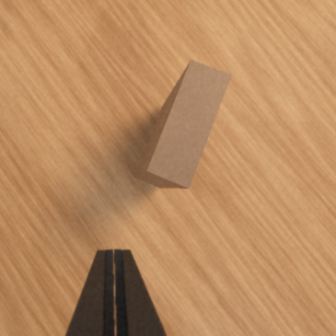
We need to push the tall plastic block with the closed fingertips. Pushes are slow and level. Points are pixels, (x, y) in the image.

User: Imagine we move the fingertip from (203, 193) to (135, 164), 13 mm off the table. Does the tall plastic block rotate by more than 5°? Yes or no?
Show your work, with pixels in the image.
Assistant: In the image, it goes mostly left.
The center of mass is at (172, 137). Projected to the push's height, it's at (163, 144).
The push's line passes below the center of mass.
Pushing left, below the center of mass, turns it clockwise.
Answer: Yes
